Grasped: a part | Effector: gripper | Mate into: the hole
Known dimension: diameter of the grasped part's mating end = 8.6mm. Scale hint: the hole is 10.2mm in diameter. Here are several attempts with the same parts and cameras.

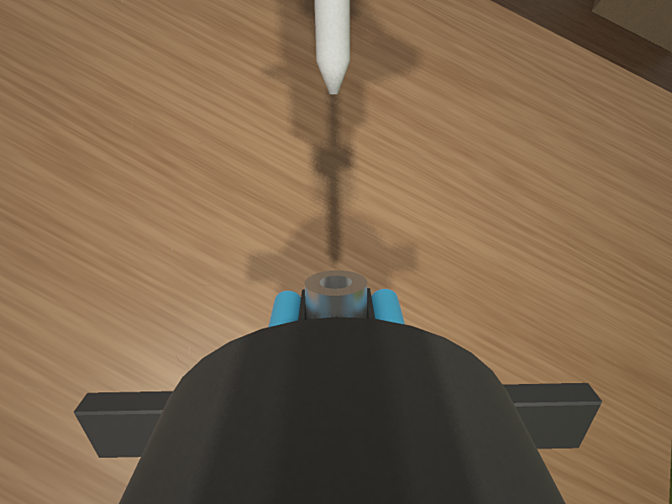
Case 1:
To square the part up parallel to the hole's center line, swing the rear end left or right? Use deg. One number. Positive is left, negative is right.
0

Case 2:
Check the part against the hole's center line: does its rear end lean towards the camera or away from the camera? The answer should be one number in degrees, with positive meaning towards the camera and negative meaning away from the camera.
0

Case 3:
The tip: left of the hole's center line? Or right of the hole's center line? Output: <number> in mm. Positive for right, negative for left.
0.4

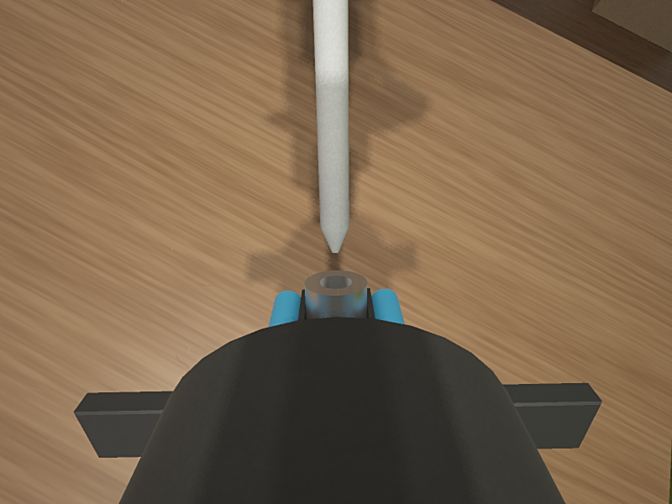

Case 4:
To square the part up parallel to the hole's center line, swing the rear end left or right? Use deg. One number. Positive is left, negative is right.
0

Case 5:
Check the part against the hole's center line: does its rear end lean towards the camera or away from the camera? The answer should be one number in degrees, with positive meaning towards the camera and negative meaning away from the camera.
0

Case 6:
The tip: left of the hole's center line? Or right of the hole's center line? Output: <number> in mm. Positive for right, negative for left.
0.0

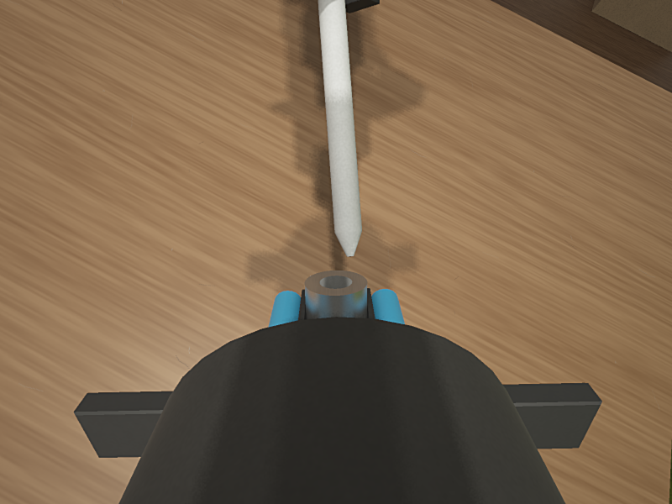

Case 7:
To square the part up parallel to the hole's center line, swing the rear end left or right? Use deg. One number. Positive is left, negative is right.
-3

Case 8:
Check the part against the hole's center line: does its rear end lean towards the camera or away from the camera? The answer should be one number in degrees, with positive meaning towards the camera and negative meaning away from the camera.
-21

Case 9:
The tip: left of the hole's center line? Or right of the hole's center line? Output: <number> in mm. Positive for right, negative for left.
4.6

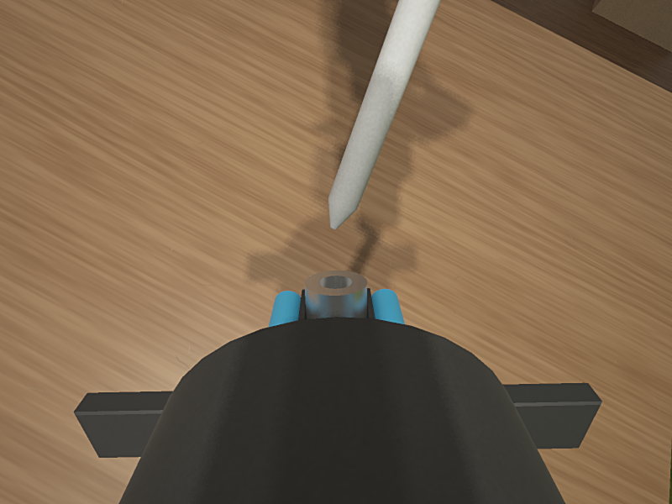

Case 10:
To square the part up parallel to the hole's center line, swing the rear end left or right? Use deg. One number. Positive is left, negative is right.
20

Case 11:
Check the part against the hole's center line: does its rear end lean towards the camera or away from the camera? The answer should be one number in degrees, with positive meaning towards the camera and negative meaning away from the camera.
8

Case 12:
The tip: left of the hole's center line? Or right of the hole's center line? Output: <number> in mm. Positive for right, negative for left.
-0.3

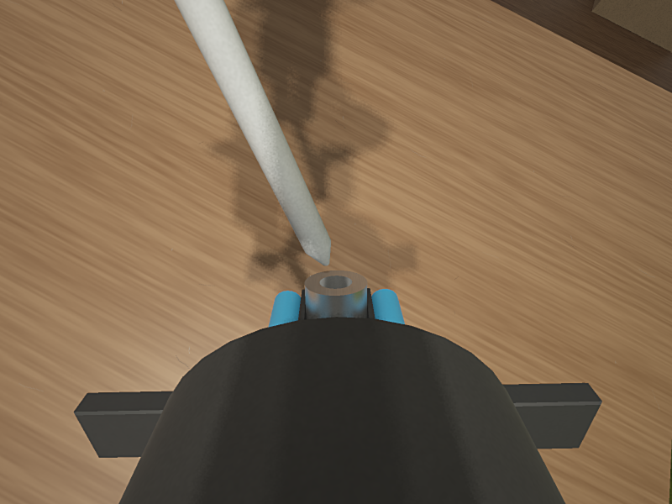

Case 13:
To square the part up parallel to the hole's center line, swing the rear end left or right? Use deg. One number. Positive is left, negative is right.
-18

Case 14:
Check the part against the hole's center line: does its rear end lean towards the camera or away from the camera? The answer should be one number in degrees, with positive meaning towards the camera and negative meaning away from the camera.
21

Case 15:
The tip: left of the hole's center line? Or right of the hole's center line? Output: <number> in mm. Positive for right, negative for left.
-2.8

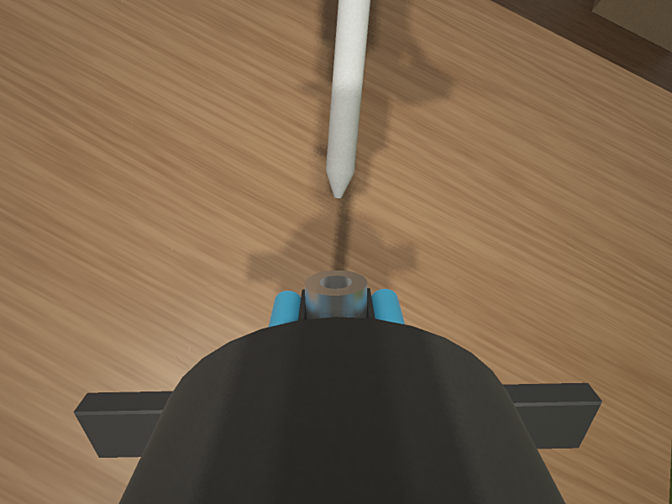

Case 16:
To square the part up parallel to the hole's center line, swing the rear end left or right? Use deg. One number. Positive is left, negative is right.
6

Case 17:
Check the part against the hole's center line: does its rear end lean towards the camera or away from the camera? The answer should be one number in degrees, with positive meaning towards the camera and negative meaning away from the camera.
-5

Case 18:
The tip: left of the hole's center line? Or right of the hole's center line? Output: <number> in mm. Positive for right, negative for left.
1.1

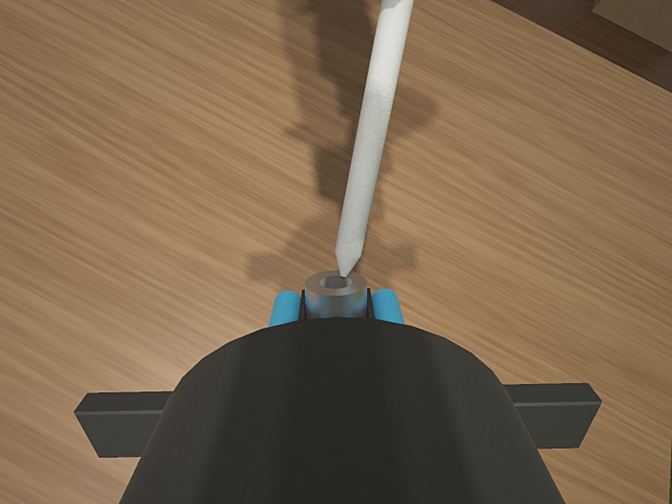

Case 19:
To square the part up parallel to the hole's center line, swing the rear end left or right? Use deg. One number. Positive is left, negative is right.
11

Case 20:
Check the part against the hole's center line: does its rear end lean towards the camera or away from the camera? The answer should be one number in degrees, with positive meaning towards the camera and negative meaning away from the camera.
-5

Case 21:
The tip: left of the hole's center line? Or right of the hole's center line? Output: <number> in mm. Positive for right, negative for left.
2.4

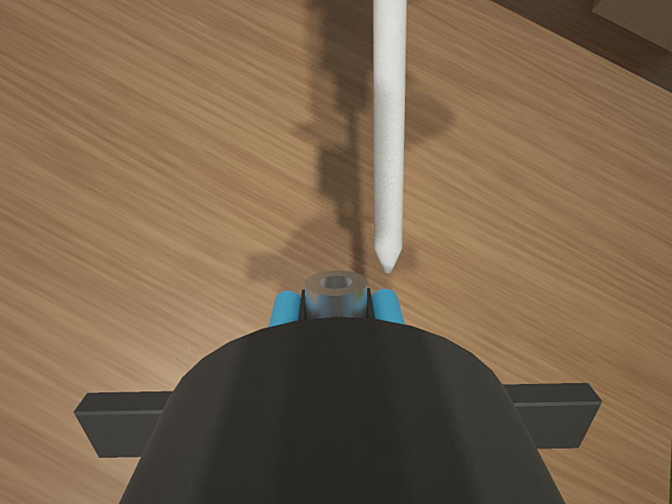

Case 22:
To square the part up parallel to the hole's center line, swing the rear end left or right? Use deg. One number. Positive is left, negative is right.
-1

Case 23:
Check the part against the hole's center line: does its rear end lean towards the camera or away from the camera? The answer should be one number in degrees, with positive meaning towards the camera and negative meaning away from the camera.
-4

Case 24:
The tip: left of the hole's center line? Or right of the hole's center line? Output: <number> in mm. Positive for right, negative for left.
16.1
